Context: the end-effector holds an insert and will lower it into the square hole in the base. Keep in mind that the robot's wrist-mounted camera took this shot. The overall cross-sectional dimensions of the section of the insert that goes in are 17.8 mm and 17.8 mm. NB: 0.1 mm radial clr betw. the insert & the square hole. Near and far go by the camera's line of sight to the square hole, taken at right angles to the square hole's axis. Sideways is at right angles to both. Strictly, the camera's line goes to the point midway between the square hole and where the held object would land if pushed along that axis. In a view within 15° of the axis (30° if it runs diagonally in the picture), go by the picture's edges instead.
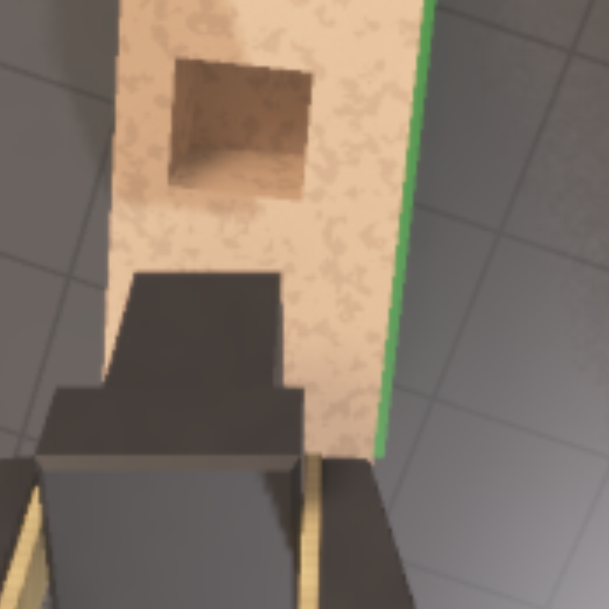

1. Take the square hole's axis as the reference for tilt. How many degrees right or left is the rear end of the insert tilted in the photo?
6.3° right.
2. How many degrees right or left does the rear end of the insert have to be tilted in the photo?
6.3° left.
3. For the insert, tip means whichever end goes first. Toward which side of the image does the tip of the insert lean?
Left
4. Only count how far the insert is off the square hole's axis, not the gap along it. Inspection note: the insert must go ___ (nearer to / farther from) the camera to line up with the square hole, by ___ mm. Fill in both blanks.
Nearer to, 20 mm
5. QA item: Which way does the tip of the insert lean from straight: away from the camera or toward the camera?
The tip leans 4.8° toward the camera.
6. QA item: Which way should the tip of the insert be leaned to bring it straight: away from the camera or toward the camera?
The tip should be leaned 4.8° away from the camera.
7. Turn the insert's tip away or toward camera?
away
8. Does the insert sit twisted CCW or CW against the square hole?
It sits twisted 5.0° CCW.
